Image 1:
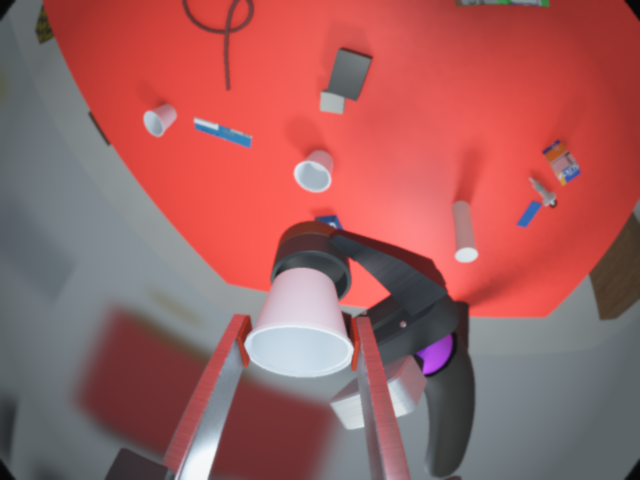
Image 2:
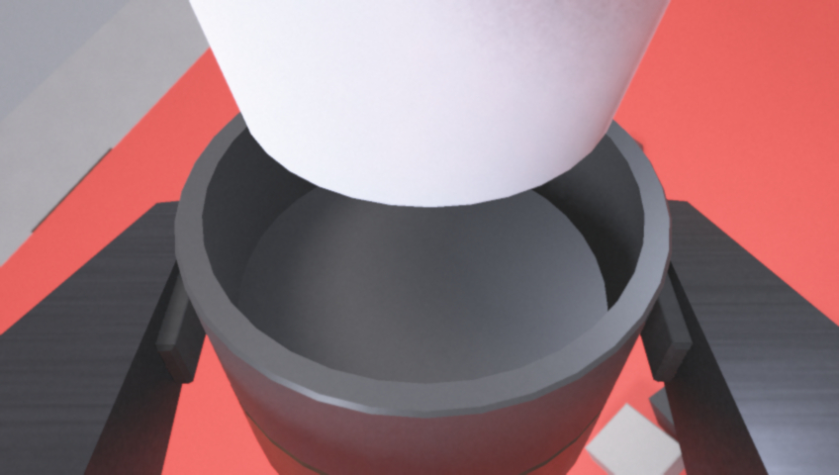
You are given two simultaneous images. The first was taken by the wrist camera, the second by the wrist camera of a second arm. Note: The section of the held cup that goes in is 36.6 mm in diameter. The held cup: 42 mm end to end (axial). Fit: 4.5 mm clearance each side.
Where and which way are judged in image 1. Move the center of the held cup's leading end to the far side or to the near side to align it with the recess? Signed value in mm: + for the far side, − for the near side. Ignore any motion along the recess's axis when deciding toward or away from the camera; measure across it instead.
3.8
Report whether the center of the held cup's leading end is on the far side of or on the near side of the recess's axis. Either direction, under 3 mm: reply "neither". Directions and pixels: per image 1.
Near side
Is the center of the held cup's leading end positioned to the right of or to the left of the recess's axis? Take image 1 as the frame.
Left
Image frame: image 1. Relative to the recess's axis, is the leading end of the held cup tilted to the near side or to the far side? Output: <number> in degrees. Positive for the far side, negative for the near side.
0
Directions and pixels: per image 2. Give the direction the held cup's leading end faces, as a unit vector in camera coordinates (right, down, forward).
[0.00, 0.66, 0.76]
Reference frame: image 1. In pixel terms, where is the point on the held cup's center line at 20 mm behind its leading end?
(301, 319)
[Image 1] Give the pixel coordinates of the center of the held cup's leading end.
(303, 291)
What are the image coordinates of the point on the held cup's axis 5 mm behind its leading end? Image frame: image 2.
(428, 26)
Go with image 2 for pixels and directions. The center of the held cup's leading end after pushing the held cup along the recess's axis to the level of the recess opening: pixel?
(426, 152)
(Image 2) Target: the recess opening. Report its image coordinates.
(423, 187)
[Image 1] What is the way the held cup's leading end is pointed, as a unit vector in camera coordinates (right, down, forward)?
[0.01, -0.57, 0.82]
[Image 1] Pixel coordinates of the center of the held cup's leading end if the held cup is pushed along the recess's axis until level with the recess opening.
(304, 279)
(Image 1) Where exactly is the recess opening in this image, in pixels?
(310, 283)
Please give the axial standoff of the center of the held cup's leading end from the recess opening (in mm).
10.4
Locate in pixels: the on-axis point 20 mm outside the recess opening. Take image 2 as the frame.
(424, 12)
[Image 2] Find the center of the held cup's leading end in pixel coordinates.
(427, 72)
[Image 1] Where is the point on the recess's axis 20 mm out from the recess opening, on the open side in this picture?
(309, 308)
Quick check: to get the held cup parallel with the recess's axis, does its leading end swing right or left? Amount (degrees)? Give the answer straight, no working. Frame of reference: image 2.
0°
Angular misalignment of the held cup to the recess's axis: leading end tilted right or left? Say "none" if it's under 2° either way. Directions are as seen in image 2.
none
